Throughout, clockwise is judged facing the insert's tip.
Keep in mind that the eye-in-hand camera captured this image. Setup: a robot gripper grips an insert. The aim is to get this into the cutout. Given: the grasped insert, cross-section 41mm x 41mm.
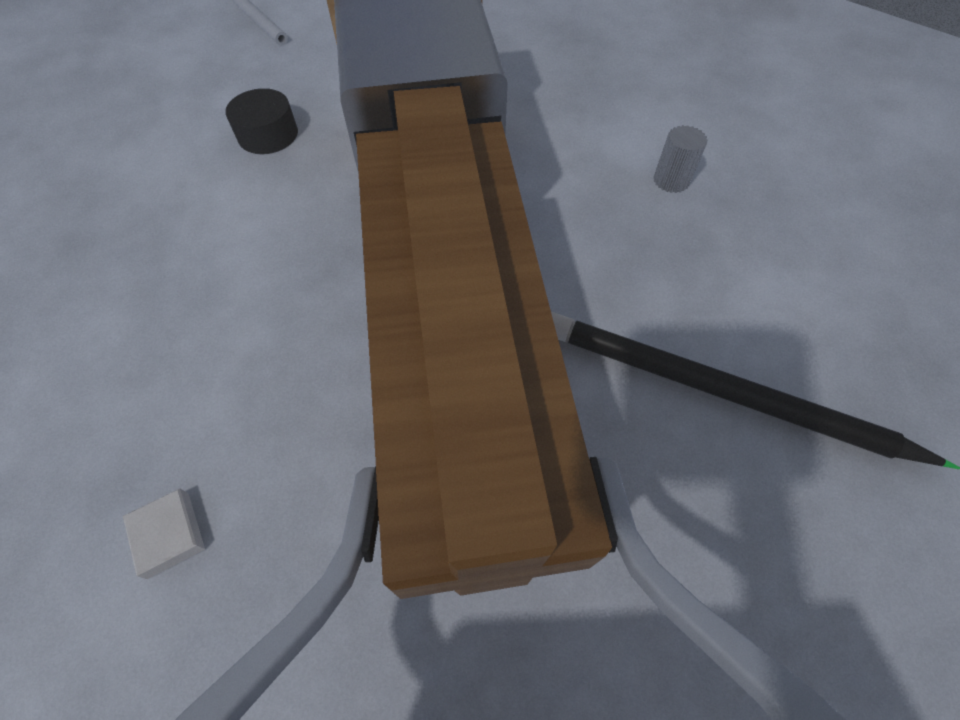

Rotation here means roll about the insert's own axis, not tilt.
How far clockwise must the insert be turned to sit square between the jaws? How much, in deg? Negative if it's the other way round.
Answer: 2.4
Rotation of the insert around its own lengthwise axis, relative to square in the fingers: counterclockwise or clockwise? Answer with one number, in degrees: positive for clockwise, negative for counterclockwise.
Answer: -2.4
